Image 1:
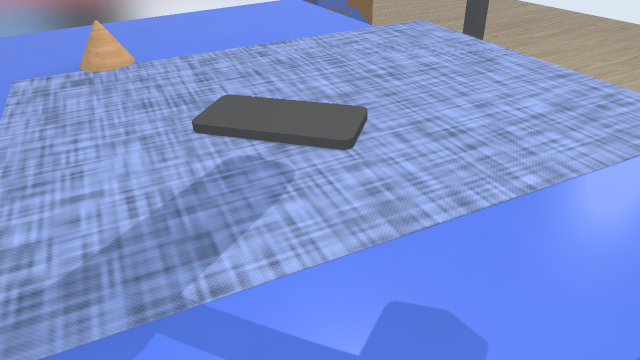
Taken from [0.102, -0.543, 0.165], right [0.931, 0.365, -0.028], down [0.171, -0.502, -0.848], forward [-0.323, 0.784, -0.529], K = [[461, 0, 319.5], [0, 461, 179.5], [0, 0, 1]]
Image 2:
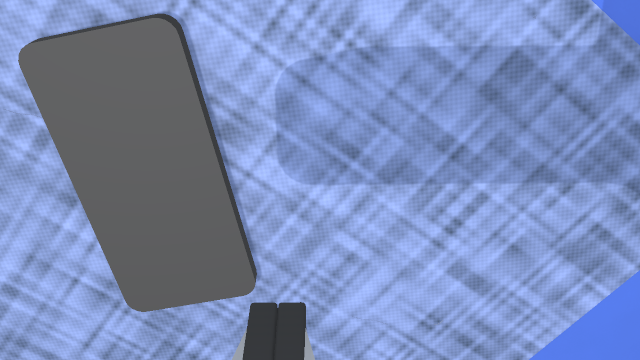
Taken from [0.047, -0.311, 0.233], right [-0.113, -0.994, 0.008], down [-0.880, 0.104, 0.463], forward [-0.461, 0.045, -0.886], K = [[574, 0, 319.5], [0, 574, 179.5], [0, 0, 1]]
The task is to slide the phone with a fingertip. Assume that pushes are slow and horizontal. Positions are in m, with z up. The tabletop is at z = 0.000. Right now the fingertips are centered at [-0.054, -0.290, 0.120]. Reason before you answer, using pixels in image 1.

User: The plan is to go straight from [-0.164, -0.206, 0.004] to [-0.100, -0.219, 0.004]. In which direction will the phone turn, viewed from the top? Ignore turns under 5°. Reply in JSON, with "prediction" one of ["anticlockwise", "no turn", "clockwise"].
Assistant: Center of mass: [281, 119]
Path: [193, 97] to [246, 111]
Looking along the push, its line passes 0.002 m right of the center of mass.
That leaves almost no lever to turn it.
Answer: {"prediction": "no turn"}
